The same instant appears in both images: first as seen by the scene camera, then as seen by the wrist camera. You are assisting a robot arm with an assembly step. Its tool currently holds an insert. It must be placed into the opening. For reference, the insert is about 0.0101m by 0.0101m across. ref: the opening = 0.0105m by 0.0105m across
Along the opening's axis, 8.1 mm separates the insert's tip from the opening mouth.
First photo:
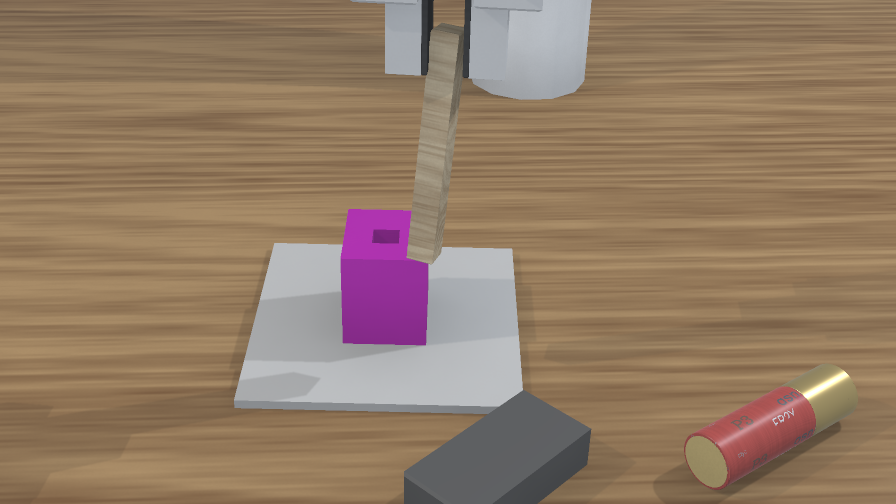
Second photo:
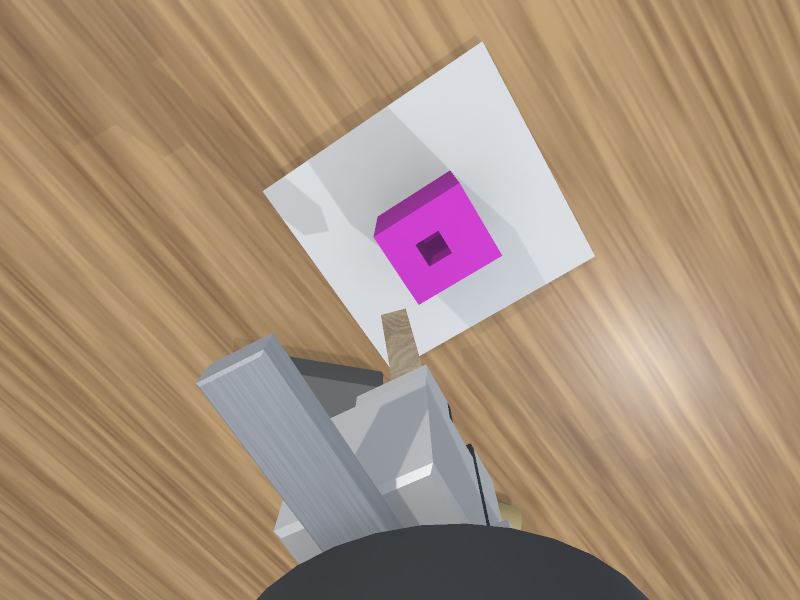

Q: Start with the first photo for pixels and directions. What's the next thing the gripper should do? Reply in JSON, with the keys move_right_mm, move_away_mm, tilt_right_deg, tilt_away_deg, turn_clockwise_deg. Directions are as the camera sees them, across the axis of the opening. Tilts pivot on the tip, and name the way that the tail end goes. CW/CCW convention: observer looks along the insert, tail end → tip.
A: {"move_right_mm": -14.5, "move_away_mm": 27.9, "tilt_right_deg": -5, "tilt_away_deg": -4, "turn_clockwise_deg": -19}
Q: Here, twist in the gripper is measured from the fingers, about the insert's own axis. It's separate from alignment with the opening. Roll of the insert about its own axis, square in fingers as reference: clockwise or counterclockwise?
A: clockwise
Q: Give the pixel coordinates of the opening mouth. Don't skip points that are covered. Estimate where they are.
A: (386, 236)
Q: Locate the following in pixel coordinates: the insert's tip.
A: (423, 256)
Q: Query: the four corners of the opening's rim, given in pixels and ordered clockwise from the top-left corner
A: (373, 229), (399, 230), (398, 243), (371, 243)
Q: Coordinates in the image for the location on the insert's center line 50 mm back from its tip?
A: (438, 131)
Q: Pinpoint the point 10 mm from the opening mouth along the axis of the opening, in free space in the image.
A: (385, 214)
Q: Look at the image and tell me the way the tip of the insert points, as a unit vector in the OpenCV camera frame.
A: [-0.11, 0.88, 0.46]
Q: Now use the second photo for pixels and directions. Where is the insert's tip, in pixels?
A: (396, 322)
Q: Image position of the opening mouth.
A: (433, 248)
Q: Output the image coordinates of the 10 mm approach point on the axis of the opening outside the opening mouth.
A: (435, 255)
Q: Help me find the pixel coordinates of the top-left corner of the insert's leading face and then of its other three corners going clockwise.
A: (382, 315), (404, 309), (409, 329), (387, 335)
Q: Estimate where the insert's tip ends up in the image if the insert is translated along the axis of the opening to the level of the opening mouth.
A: (396, 314)
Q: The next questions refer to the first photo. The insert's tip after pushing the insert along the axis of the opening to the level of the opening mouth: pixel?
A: (423, 274)
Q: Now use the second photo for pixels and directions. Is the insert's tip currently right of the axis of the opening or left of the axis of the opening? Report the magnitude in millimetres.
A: left, 17.0 mm
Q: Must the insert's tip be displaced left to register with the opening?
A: no
